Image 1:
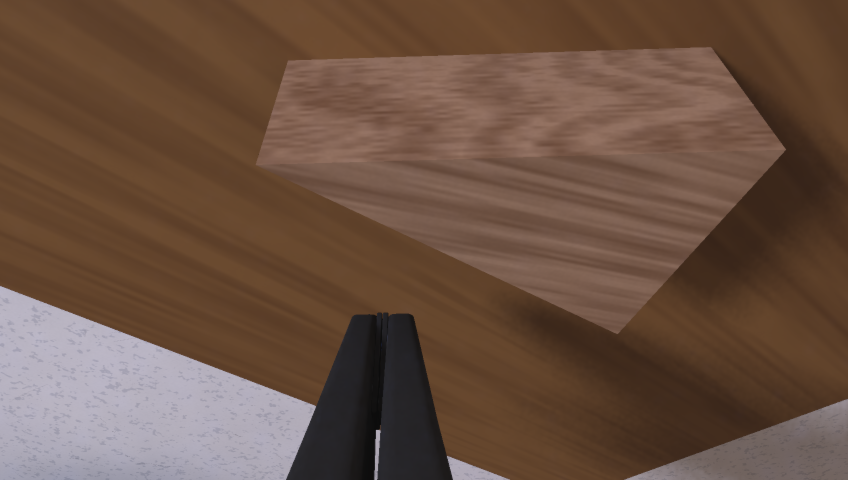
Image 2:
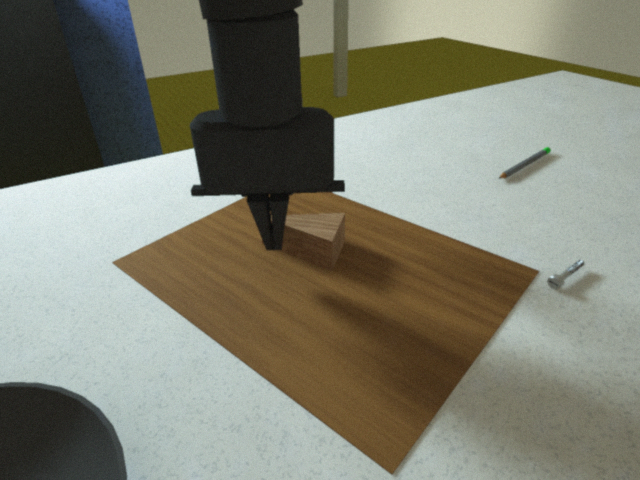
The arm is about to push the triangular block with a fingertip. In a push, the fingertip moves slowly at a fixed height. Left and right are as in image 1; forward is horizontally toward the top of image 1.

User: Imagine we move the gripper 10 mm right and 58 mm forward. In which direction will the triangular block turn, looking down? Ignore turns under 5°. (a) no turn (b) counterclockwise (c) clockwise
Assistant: c

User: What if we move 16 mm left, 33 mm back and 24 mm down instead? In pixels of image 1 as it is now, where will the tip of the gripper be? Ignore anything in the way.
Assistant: [337, 324]

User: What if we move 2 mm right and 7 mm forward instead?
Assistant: [394, 303]

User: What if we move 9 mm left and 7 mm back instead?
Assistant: [345, 340]
